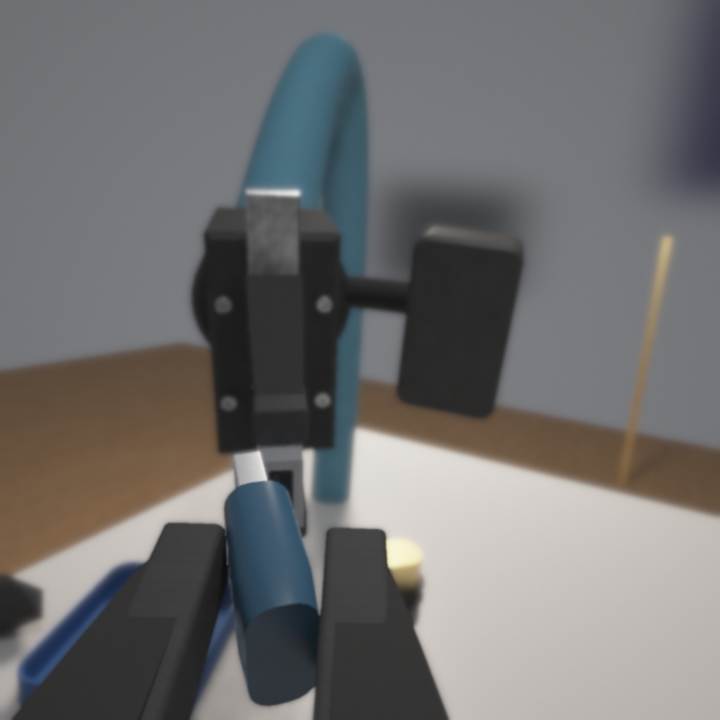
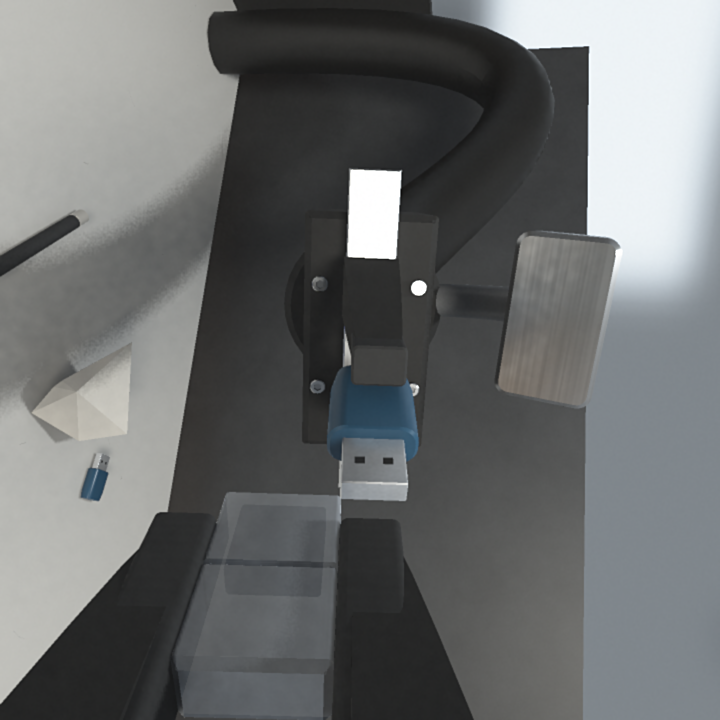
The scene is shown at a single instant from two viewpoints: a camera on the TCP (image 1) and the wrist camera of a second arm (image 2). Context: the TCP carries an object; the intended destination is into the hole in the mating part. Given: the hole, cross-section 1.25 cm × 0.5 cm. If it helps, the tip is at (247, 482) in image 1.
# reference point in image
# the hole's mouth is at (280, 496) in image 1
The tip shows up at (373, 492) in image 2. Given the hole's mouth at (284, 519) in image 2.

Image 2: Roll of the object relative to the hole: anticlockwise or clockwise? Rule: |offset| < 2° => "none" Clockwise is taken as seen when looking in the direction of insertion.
none
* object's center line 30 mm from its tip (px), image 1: (277, 626)
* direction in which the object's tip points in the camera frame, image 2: [0.00, 0.55, -0.84]
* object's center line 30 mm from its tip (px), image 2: (371, 392)
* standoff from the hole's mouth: 14 mm
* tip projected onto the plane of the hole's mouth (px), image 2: (376, 551)

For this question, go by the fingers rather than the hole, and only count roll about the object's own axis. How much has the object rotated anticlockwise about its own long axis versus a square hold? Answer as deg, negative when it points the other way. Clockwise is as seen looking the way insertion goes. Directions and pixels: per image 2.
0
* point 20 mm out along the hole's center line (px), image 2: (297, 444)

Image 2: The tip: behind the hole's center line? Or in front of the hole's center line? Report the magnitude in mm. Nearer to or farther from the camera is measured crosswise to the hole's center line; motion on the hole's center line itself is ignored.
behind, 5 mm

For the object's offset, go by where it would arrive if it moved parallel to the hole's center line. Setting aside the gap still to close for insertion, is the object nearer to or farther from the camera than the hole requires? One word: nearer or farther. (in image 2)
farther

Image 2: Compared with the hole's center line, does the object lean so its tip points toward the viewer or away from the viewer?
away

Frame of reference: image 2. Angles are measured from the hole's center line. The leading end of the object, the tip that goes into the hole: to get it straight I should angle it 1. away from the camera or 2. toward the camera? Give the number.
2
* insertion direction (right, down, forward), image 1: [-0.16, -0.40, 0.90]
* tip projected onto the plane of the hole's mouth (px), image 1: (249, 437)
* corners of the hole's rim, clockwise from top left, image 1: (267, 470), (293, 469), (293, 519), (269, 521)
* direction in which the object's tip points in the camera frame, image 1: [-0.30, -0.39, 0.87]

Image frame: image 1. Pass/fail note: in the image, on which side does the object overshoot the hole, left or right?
Left

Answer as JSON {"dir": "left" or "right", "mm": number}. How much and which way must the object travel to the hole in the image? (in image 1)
{"dir": "right", "mm": 6}

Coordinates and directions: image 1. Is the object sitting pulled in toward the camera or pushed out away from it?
Pulled in toward the camera, 14 mm.

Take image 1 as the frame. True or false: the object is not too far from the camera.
True
